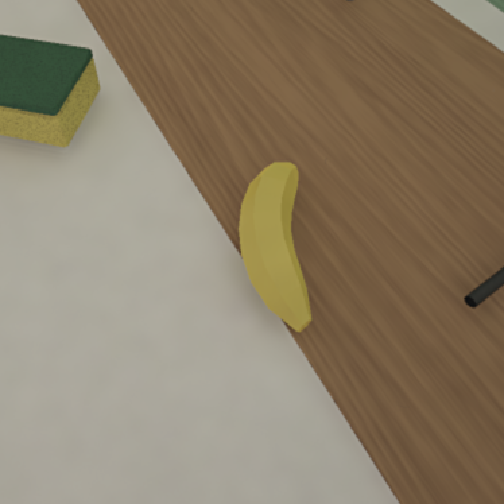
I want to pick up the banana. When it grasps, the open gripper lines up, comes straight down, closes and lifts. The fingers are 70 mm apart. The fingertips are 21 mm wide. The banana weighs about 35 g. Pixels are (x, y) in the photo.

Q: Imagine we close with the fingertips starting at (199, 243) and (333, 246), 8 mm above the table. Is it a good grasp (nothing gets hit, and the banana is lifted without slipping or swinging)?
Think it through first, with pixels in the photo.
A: Way in: clear.
The fingers overlap it by 16 mm from their tips.
Width at the pads: 28 mm
Once gripped, the pads press on it about 5° from head-on.
Weight: about 35 g
Center of mass: (272, 231), 7 mm horizontally from the middle of where it's gripped
The pads can hold that.
Answer: Yes
